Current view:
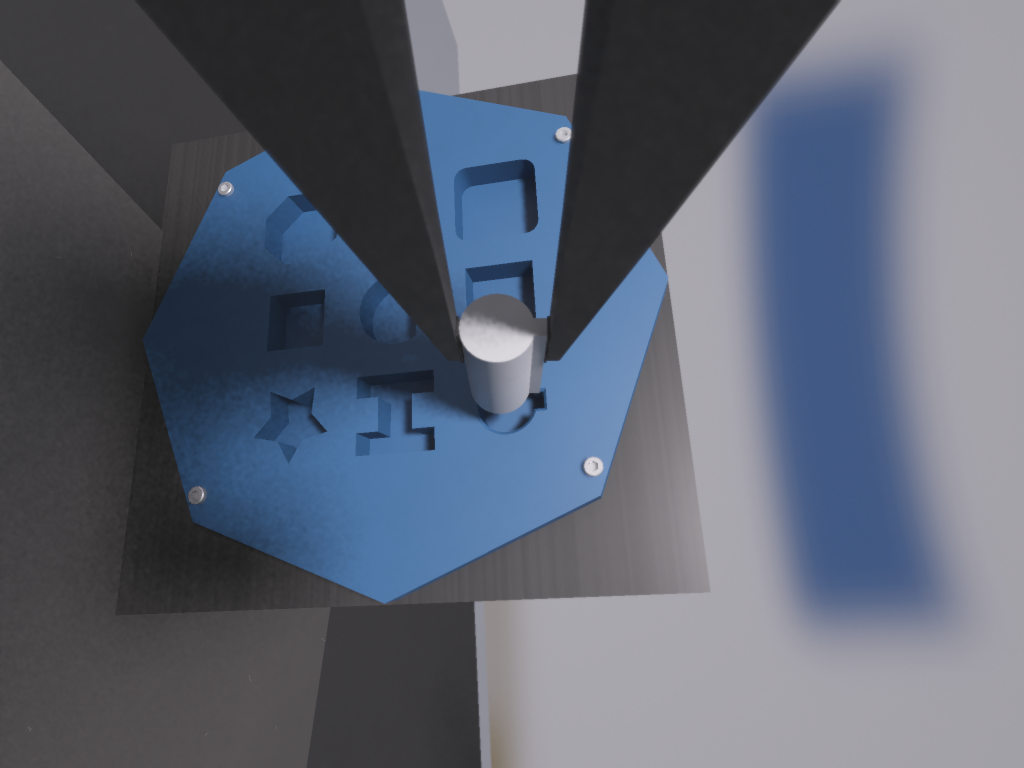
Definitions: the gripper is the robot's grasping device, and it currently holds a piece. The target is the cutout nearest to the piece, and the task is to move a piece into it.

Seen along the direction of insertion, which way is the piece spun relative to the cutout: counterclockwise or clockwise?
It's spun clockwise.
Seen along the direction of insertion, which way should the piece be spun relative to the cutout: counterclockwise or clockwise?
It should be spun counterclockwise.
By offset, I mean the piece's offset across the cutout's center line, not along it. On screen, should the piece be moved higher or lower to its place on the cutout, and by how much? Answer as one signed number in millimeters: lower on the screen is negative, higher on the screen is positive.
-3.4 mm
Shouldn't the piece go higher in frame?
No
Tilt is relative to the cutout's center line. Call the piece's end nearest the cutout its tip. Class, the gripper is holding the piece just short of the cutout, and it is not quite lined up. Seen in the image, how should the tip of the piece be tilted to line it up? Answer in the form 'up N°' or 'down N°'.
up 5°
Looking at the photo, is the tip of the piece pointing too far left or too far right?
It's pointing too far left.
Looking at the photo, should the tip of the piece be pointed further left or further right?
It should be pointed further right.
